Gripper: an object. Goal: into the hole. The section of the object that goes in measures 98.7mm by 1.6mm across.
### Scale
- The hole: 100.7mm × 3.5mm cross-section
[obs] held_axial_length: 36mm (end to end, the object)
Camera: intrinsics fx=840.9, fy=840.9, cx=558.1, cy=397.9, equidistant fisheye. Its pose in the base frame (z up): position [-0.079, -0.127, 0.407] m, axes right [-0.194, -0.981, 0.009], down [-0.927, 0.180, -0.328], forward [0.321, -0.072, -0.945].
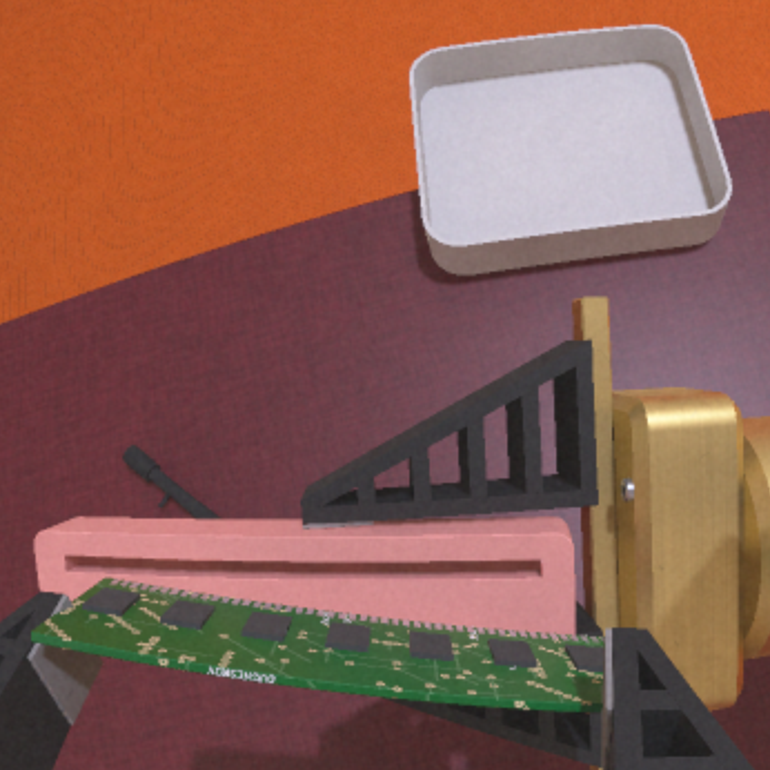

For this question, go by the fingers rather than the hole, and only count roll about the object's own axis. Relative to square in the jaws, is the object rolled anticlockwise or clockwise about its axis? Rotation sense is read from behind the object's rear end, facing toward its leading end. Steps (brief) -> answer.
Across its leading end, its midline runs from (118, 582) to (598, 640)
Square in the fingers, that would run from (119, 613) to (601, 610)
So it's rolled about 7° clockwise
Answer: clockwise

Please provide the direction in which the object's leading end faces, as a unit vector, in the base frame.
[0.38, 0.10, -0.92]

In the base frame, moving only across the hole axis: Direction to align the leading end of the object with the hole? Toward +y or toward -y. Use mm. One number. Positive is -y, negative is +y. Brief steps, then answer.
Move to the right ≈ -15.5 mm, along [-0.18, -0.98, -0.03]
Move toward the bottom of the picture ≈ -7.0 mm, along [-0.91, 0.18, -0.39]
y: -15.5 × -0.98 + -7.0 × 0.18 = 13.9 mm
Answer: -13.9

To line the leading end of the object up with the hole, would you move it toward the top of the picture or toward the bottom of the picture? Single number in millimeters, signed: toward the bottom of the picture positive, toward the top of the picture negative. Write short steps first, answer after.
Leading end at (356, 618), hole at (284, 570)
Gap along the axis ≈ 6.7 mm
Pushed straight in, it lands at (362, 607)
Its miss has a component of 34.2 px toward the bottom of the picture
Scale that way ≈ 4.9 px/mm
Offset = 34.2 / 4.9 = 7.0 mm
Answer: -7.0

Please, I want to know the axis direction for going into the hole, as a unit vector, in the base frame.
[0.39, -0.04, -0.92]

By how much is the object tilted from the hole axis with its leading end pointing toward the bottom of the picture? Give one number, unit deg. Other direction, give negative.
+2

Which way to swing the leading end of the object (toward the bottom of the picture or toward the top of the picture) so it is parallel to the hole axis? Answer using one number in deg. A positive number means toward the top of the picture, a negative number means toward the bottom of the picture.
+2

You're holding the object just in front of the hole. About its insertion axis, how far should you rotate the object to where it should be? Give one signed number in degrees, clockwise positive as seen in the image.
-9°

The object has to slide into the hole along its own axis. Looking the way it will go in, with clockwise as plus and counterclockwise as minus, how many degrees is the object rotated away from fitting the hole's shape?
+9°

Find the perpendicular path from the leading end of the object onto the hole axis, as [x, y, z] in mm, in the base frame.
[9.0, 14.0, 3.2]

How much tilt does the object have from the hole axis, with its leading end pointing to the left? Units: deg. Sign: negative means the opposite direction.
+8

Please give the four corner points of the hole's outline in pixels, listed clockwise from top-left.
(67, 555), (536, 560), (537, 578), (69, 572)

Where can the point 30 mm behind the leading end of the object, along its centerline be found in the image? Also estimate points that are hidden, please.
(347, 673)

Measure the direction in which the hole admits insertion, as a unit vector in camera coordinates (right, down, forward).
[-0.05, -0.06, 1.00]

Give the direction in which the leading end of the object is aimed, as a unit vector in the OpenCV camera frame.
[-0.18, -0.03, 0.98]

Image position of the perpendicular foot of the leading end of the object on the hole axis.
(274, 580)

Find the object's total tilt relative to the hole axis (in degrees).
8°
